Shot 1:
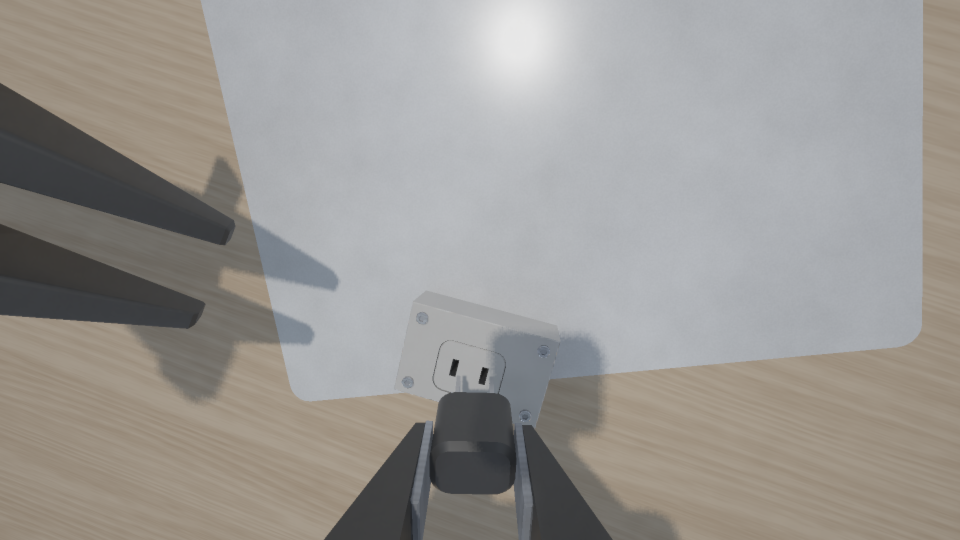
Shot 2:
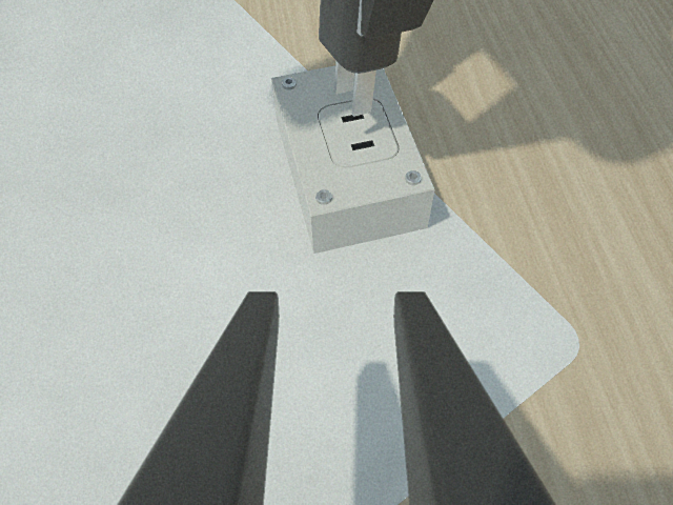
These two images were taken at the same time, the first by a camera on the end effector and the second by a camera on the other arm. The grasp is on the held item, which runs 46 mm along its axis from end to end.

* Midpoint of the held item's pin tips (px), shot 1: (474, 382)
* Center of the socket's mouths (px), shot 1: (468, 371)
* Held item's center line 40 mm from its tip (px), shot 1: (472, 458)
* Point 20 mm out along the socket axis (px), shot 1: (460, 394)
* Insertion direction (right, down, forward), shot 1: [0.12, -0.16, 0.98]
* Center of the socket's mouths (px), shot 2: (357, 131)
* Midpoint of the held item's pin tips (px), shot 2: (352, 102)
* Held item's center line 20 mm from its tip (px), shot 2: (357, 47)
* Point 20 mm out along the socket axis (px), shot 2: (358, 87)
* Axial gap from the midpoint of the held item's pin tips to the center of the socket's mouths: 9.8 mm
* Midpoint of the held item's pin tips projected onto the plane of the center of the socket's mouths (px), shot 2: (351, 123)
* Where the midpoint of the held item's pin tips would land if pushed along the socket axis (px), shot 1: (478, 372)

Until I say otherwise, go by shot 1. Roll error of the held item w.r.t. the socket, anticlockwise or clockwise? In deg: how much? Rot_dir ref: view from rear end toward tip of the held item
Anticlockwise, 12°

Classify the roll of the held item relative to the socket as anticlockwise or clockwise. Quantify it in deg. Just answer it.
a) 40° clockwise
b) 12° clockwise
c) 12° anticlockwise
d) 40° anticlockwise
c

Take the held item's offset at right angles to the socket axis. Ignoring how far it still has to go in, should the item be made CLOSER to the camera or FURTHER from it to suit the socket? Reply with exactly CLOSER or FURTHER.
FURTHER

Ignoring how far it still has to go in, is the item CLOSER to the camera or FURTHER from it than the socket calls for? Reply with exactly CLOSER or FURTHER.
CLOSER

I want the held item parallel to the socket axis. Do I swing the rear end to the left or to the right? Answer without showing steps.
Left

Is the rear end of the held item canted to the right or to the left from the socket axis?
Right

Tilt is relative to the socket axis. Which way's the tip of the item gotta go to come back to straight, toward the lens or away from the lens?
Away

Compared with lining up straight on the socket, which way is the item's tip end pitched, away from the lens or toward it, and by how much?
Toward the lens, 6°
